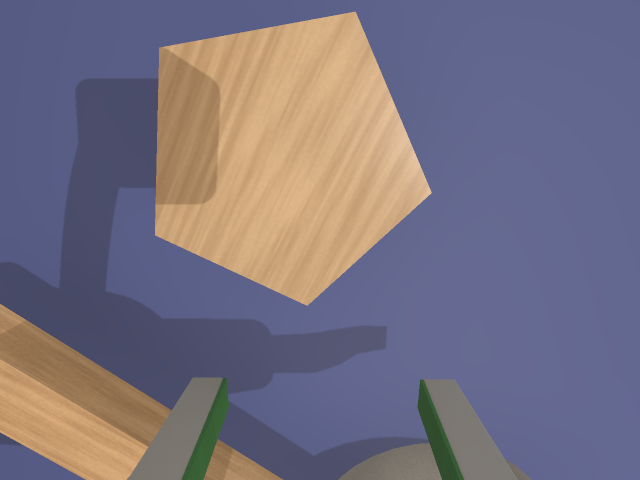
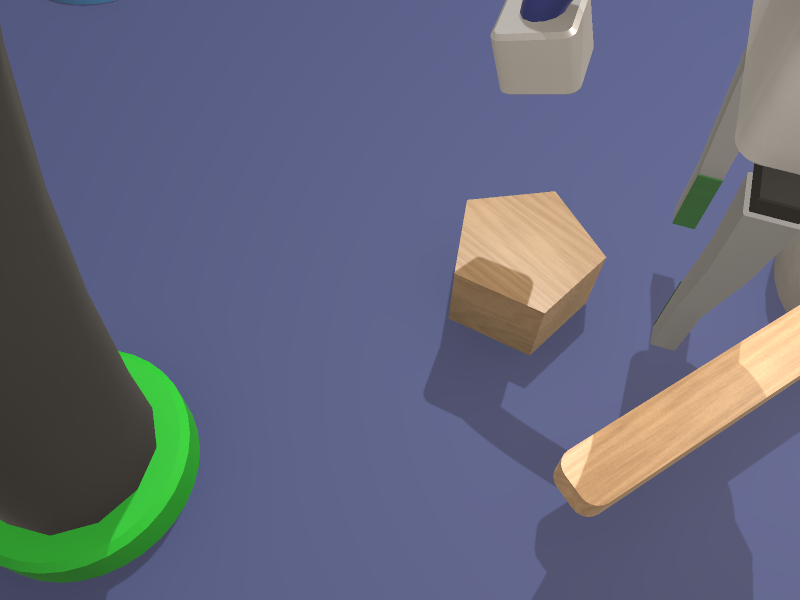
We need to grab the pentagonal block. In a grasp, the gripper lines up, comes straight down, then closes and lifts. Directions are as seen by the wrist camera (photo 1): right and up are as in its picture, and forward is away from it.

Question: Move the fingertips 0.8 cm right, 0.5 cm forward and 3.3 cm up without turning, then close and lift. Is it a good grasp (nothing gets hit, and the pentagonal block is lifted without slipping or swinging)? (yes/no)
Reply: no

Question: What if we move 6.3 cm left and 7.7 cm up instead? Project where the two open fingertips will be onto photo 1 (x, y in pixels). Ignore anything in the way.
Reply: [11, 126] and [201, 126]

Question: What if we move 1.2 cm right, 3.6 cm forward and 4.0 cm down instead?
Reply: [281, 456] and [422, 457]
